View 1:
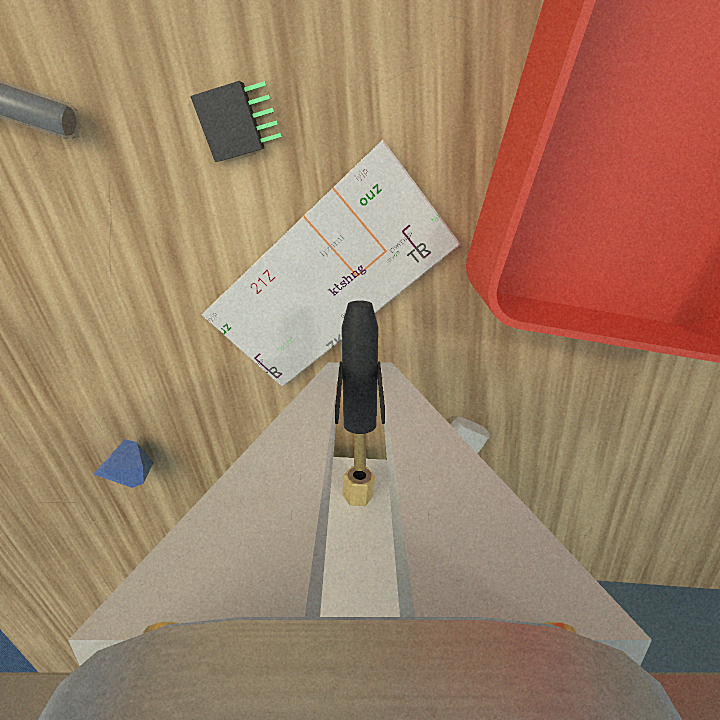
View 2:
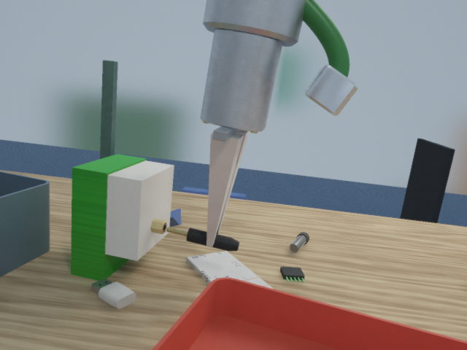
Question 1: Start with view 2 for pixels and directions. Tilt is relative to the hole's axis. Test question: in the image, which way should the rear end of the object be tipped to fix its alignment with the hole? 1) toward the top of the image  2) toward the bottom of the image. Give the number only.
1
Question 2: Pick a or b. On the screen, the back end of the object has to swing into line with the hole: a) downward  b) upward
b
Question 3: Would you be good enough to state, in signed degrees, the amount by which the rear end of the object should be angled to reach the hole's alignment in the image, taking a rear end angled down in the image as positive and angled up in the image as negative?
-2°
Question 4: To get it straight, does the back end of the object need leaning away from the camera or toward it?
Toward the camera
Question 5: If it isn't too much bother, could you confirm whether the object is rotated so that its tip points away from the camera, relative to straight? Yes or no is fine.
No
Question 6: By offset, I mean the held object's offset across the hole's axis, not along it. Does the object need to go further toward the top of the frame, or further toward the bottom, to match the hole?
Further toward the top
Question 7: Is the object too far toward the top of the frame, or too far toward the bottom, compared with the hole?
Too far toward the bottom
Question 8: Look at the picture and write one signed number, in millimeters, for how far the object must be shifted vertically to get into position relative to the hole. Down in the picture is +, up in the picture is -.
-1 mm
